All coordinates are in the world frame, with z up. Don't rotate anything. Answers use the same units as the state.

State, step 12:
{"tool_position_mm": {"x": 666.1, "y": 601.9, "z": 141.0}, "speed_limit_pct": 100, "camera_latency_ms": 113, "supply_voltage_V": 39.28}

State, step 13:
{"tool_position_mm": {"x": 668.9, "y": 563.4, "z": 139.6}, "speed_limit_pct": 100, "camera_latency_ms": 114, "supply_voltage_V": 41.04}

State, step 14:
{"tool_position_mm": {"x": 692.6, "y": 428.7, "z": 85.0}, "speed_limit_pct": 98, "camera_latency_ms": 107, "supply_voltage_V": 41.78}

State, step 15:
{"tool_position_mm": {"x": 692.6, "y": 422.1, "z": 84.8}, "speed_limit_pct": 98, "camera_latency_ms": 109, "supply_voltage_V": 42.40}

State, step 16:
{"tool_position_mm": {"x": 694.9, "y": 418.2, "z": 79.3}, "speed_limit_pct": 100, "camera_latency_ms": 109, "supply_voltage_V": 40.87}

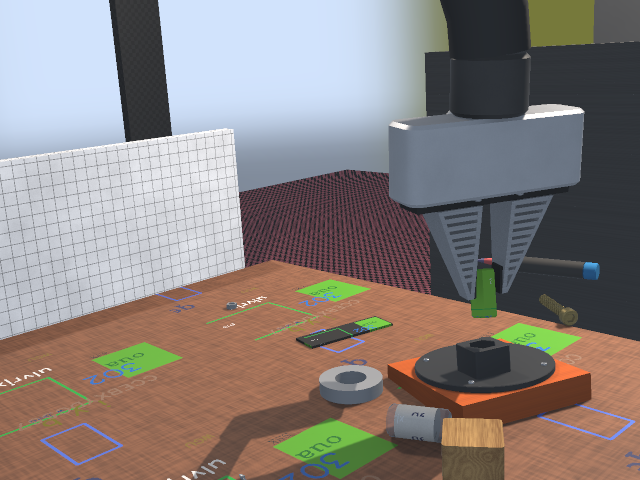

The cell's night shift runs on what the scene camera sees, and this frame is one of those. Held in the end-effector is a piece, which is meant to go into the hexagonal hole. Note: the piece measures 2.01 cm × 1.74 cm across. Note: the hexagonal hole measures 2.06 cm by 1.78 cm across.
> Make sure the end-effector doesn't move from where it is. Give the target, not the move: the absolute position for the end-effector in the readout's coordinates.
{"x": 694.9, "y": 418.2, "z": 79.3}
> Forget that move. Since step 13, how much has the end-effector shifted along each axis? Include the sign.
{"x": 26.0, "y": -145.2, "z": -60.3}
